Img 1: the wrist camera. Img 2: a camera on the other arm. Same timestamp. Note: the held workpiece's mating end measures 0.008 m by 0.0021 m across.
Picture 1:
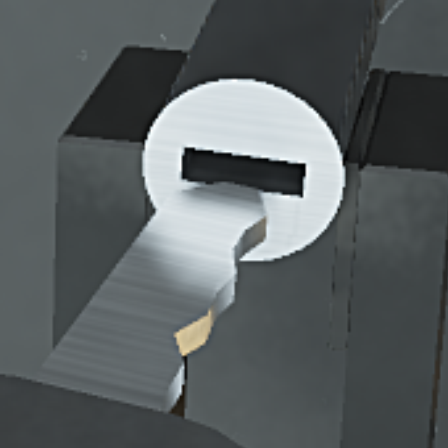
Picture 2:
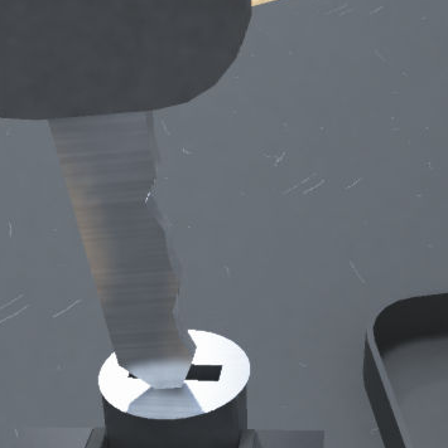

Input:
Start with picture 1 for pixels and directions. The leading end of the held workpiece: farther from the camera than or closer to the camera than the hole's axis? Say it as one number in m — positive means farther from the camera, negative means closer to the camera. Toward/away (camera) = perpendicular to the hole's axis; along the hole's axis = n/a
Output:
+0.0019

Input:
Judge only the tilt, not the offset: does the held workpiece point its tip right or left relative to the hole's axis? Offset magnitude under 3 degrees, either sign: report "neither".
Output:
right

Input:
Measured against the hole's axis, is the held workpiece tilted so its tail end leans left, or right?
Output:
left

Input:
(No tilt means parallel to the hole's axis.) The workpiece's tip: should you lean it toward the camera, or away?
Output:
away

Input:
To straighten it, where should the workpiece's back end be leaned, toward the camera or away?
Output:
It should be leaned toward the camera.
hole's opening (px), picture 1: (243, 171)
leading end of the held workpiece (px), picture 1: (239, 198)
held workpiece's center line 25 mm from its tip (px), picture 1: (107, 393)
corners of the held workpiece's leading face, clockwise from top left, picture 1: (224, 181), (257, 188), (254, 214), (221, 207)
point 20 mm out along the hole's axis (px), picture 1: (189, 321)
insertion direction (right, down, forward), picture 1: [0.07, -0.39, 0.92]
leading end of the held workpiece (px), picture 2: (170, 381)
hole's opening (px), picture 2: (175, 372)
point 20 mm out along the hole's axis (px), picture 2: (163, 183)
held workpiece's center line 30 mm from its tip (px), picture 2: (93, 78)
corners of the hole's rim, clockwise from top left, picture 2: (133, 362), (223, 365), (218, 382), (126, 378)
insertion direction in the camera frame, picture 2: [-0.05, 0.89, 0.46]
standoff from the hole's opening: 0.0003 m
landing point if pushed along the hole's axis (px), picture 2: (170, 384)
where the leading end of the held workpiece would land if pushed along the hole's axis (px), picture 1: (240, 195)
